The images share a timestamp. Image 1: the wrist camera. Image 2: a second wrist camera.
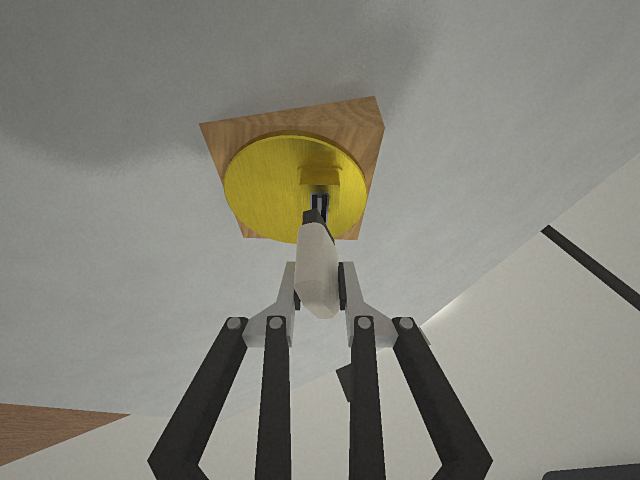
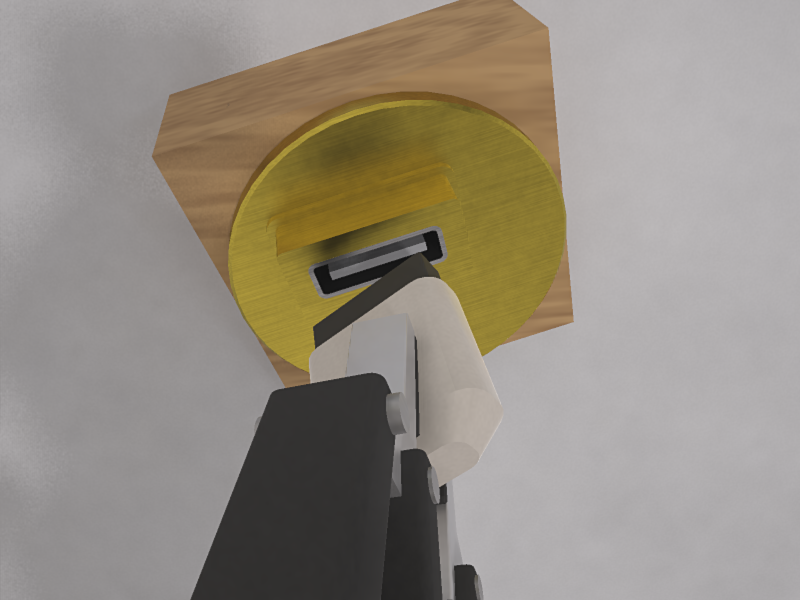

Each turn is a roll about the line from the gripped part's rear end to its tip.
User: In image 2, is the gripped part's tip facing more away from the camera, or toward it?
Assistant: away
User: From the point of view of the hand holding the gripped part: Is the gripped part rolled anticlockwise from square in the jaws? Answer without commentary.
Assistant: yes
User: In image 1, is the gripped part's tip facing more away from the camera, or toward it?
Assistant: away
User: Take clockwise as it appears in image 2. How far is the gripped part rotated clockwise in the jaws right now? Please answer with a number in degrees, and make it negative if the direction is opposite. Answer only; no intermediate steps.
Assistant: -21
